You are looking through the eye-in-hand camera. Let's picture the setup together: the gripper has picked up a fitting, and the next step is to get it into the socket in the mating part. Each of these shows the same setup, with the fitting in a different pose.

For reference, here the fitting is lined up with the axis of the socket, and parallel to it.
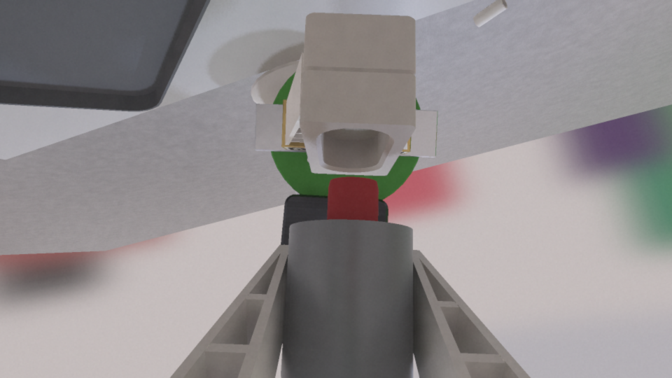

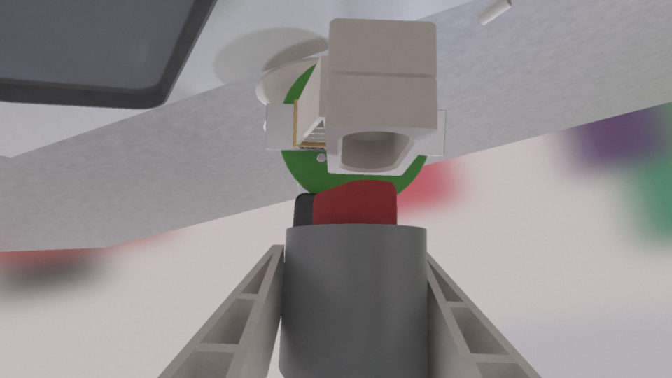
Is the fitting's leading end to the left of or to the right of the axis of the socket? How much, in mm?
Left, 4.8 mm

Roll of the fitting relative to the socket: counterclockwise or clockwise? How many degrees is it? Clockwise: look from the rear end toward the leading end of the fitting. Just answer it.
Clockwise, 23 degrees

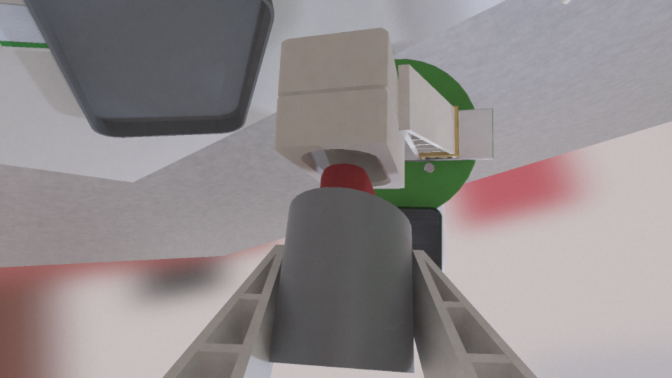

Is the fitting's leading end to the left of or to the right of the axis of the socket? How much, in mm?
Right, 1.0 mm

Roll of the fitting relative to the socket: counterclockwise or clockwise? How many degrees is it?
Counterclockwise, 1 degree

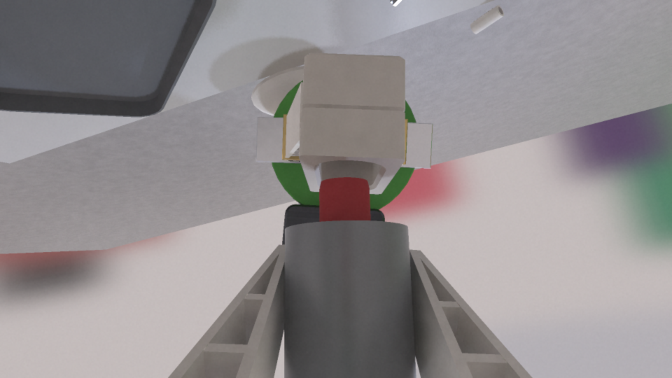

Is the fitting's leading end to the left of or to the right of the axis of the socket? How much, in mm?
Left, 0.6 mm

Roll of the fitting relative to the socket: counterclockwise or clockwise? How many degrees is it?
Counterclockwise, 4 degrees

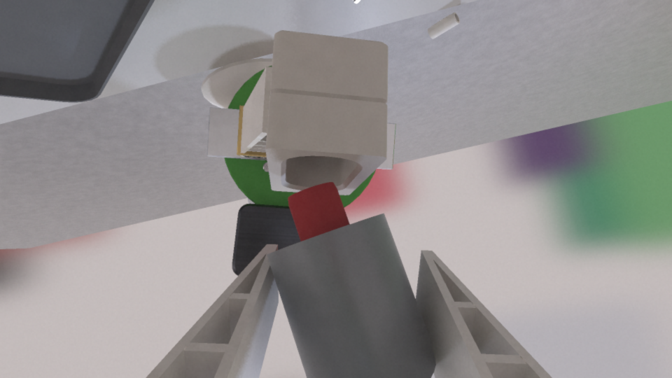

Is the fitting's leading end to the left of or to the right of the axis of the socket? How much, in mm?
Left, 0.9 mm

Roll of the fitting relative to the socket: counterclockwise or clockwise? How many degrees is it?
Counterclockwise, 8 degrees
